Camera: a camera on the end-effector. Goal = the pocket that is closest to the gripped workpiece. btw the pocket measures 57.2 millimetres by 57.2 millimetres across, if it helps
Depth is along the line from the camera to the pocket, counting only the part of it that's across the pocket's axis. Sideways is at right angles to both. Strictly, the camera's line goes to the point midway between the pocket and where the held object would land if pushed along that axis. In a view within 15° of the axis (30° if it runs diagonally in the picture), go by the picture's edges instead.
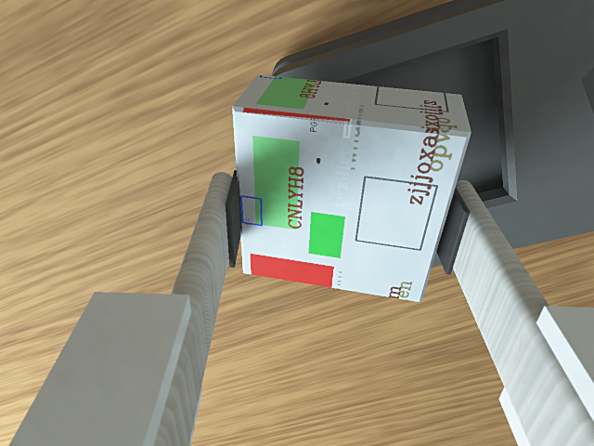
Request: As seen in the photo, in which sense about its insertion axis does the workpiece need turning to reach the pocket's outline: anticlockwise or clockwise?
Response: anticlockwise
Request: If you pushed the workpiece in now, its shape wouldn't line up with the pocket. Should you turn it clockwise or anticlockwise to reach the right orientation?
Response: Turn it anticlockwise.
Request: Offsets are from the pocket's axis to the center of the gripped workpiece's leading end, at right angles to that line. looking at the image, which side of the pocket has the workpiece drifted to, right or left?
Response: left
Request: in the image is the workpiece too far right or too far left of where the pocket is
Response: too far left
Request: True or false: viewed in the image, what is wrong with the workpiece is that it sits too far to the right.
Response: False
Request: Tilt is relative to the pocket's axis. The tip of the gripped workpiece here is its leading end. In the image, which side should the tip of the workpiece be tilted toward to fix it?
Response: Left
